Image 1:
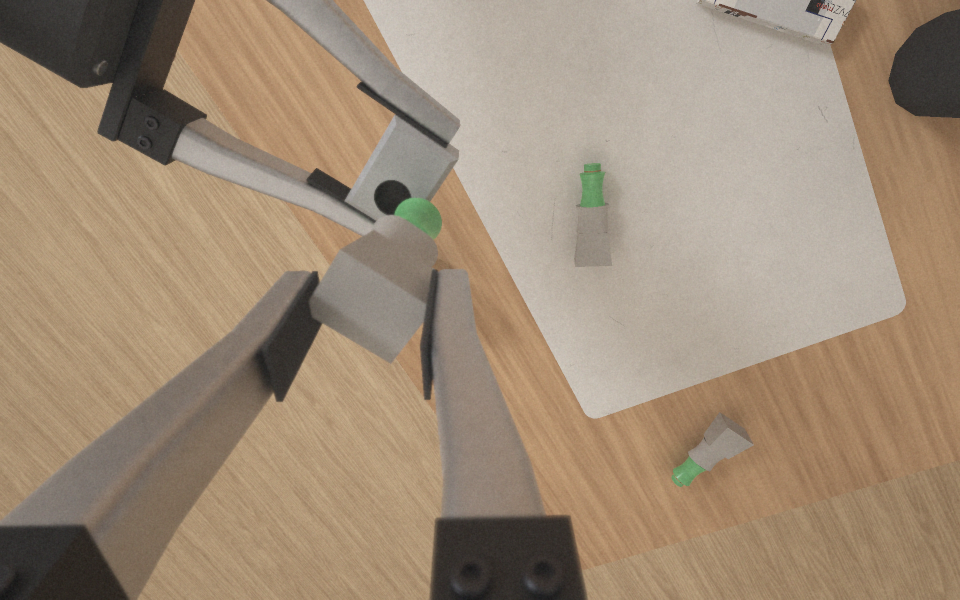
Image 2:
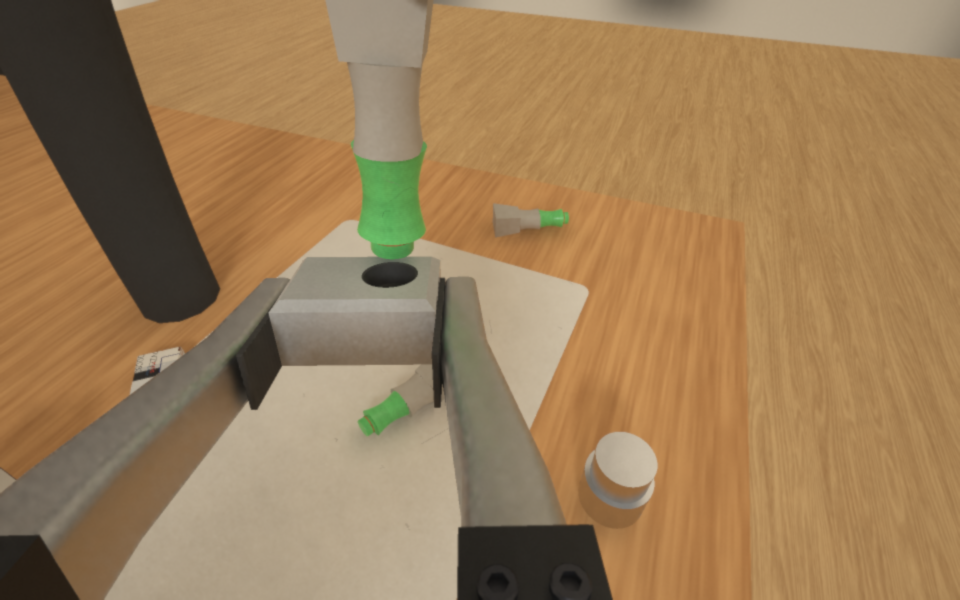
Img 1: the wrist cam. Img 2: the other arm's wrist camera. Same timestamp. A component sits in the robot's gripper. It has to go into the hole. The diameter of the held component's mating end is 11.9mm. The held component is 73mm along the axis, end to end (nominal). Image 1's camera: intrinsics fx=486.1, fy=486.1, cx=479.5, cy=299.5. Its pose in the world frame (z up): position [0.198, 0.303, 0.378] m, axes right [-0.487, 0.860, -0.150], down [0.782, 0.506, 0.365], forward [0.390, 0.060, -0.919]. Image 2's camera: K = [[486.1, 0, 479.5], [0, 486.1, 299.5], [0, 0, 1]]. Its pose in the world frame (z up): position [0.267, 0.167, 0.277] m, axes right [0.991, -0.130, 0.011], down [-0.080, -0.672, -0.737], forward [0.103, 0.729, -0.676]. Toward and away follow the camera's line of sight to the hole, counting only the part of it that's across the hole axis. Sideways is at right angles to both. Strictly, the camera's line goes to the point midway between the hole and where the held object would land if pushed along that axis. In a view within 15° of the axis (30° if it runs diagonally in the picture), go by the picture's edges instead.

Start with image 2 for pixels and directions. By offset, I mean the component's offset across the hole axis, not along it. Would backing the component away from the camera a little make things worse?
Yes

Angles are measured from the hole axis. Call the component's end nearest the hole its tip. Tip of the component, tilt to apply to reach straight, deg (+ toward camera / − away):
5°

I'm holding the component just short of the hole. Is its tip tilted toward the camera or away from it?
Away from the camera.

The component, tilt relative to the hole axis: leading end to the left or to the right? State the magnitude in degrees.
Left, 3°

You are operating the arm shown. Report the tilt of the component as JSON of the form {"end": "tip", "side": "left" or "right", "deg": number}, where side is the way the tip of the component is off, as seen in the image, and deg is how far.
{"end": "tip", "side": "left", "deg": 3}

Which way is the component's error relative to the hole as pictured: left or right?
Right

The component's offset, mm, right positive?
1.3 mm
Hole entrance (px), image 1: x=392, y=198
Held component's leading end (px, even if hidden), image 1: x=421, y=215
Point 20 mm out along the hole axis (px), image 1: x=384, y=215
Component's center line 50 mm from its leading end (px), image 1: x=389, y=271
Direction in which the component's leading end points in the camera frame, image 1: [0.09, -0.48, 0.87]
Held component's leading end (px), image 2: x=392, y=248
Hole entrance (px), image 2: x=389, y=274
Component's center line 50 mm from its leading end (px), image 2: x=386, y=49
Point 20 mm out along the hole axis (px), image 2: x=382, y=199
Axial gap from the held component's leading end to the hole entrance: 1.4 mm
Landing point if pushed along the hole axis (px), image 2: x=393, y=253
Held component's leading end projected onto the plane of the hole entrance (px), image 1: x=421, y=214
